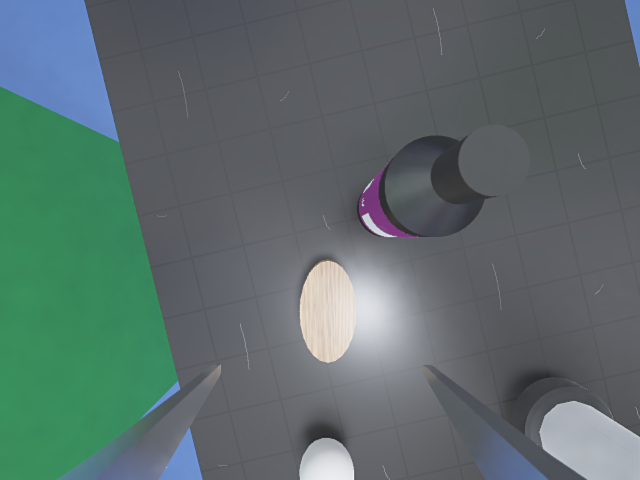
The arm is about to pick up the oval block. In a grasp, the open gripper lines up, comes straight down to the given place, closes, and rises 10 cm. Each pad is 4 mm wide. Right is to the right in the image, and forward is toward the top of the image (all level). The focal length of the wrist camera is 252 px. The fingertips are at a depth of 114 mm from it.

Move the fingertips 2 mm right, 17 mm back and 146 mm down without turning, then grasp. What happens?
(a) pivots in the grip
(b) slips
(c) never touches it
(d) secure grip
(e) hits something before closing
d
